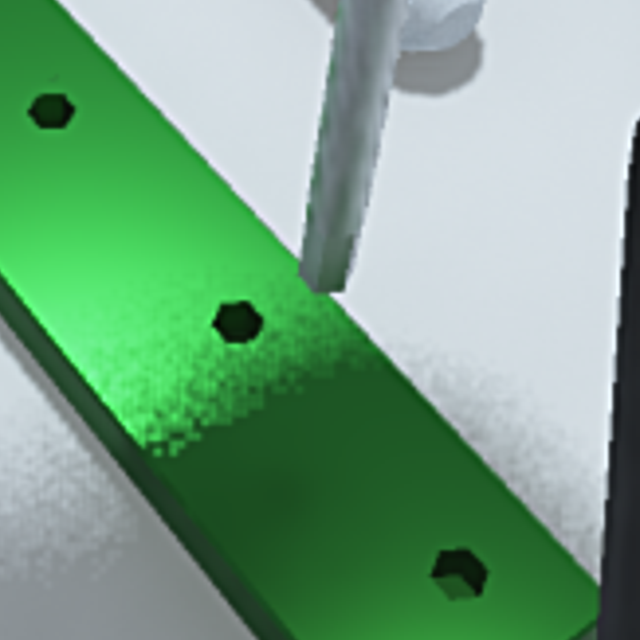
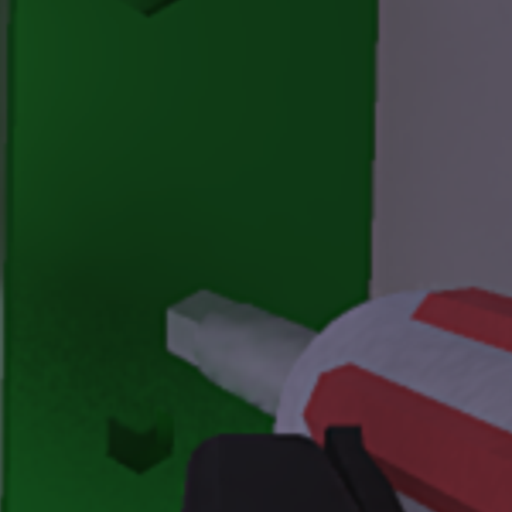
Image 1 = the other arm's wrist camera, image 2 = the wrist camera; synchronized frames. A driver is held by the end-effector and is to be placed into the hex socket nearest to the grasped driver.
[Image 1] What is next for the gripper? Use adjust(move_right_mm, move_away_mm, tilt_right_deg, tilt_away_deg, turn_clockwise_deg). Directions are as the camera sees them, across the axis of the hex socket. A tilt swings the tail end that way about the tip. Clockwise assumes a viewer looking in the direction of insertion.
adjust(-7.7, 6.9, 0, 0, 0)
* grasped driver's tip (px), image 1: (325, 274)
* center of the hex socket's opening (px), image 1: (237, 322)
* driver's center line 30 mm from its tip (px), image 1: (361, 70)
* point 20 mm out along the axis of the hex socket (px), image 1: (249, 213)
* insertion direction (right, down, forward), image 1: [-0.02, 0.64, 0.77]
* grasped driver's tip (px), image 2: (201, 328)
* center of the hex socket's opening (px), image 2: (140, 436)
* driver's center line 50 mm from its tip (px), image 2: (430, 440)
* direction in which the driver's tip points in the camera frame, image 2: [0.01, -0.10, 0.99]
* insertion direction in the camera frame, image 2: [0.00, -0.10, 1.00]
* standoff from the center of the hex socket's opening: 22.1 mm
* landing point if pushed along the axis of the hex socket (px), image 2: (135, 298)
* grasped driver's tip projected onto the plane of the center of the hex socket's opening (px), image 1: (305, 391)
